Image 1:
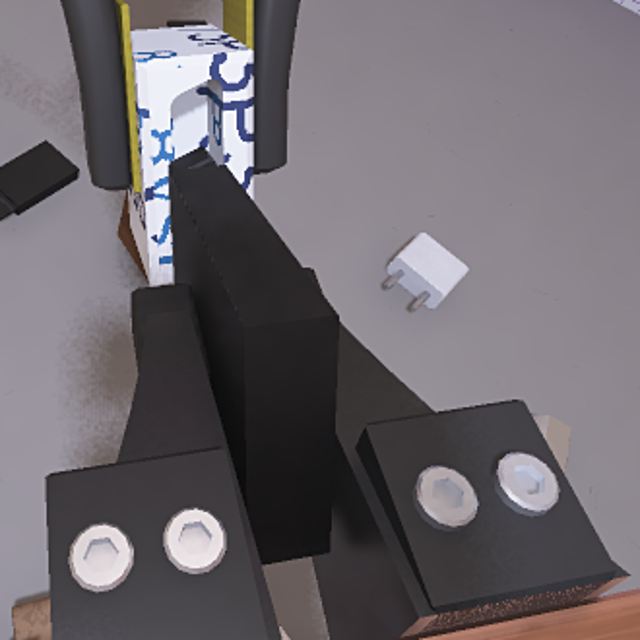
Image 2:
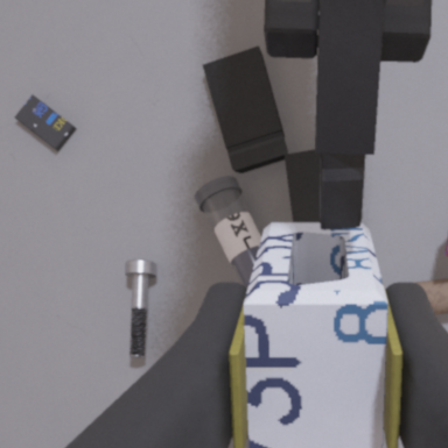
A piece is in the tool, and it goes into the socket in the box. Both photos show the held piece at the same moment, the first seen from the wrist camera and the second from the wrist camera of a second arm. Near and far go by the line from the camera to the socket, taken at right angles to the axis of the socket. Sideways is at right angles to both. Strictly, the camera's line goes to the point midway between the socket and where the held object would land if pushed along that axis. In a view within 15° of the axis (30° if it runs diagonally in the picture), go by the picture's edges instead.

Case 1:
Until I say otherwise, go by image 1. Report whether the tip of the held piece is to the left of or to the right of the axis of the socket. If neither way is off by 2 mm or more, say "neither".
Left
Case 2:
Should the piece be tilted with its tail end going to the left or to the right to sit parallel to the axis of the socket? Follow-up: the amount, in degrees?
Right, 1°
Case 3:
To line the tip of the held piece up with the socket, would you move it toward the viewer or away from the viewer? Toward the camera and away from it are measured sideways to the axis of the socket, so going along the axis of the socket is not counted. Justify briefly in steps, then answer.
Image 1: tip at (188, 223), socket at (198, 166)
Image 2: tip at (338, 209), socket at (318, 255)
Let g be the gap along the axis, d the offset away from image 1's camera, and s the offset to the right in image 1
s ≈ -6.7 mm
In image 1 it looks 7.3 mm out along the axis: 0.4 g + 0.91 d + 0.06 s = 7.3
In image 2 it looks 8.0 mm out along the axis: 0.96 g + 0.25 d - 0.12 s = 8.0
Solving: g = 6.0 mm, d = 5.8 mm
So: Toward
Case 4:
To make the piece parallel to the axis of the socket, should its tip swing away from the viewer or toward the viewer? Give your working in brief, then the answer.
If it were straight, the piece would be seen about 27° from end-on
It's seen about 25° from end-on
Its tail end leans 27 - 25 = 2° toward the viewer, so its tip points away from the viewer
So: Toward
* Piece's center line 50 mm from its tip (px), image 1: (268, 399)
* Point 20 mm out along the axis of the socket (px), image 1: (227, 210)
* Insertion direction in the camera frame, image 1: [-0.20, -0.37, 0.91]
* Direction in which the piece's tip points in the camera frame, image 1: [-0.17, -0.35, 0.92]
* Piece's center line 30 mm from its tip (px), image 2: (347, 22)
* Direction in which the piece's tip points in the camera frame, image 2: [-0.03, 0.92, 0.39]
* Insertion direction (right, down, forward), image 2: [0.00, 0.93, 0.37]
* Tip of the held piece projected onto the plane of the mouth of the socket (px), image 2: (338, 242)
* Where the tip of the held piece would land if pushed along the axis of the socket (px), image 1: (181, 210)
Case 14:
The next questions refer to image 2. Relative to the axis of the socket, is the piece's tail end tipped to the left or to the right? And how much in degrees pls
Right, 2°
